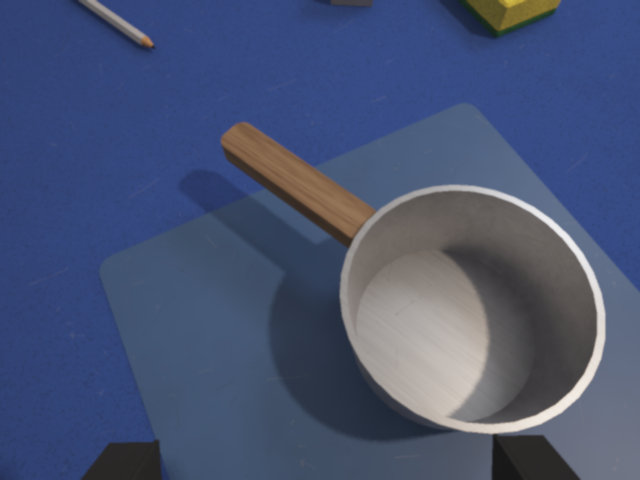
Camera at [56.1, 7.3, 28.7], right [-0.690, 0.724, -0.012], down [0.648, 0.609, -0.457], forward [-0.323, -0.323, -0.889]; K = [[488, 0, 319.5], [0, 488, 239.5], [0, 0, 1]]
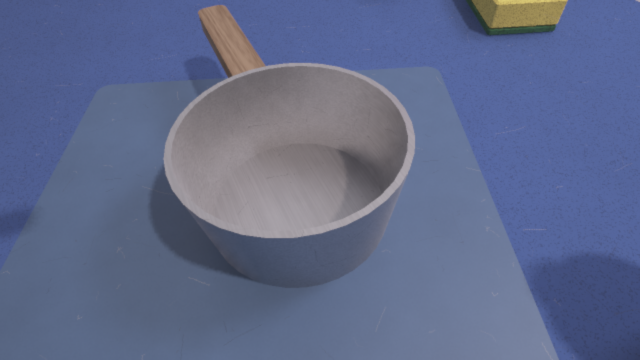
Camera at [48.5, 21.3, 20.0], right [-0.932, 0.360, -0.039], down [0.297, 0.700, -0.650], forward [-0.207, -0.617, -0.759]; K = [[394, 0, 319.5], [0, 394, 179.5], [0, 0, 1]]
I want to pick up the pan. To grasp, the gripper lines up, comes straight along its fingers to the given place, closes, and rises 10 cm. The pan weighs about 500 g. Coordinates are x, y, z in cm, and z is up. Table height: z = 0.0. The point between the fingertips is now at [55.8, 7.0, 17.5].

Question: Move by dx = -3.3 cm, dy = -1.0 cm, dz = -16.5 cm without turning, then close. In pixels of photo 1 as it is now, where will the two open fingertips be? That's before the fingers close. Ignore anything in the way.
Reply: [290, 418] and [418, 415]

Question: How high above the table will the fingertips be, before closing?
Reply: 1.0 cm

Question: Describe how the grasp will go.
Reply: A finger hits the pan on the way in.

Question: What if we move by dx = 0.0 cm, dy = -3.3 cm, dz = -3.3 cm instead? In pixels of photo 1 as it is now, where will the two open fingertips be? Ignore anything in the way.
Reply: [124, 387] and [361, 382]

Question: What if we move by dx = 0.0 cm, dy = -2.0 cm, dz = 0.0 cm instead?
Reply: [104, 400] and [414, 394]
